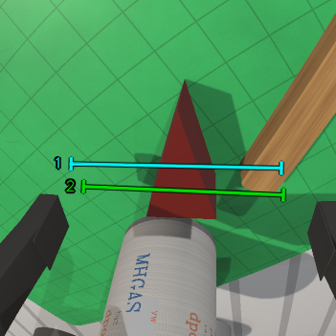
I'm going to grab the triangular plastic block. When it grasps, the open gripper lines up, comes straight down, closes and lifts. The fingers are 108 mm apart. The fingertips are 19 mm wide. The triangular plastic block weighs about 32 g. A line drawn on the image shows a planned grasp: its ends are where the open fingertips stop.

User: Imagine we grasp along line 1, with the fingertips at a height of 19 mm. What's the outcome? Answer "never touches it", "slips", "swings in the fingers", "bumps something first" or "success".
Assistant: success
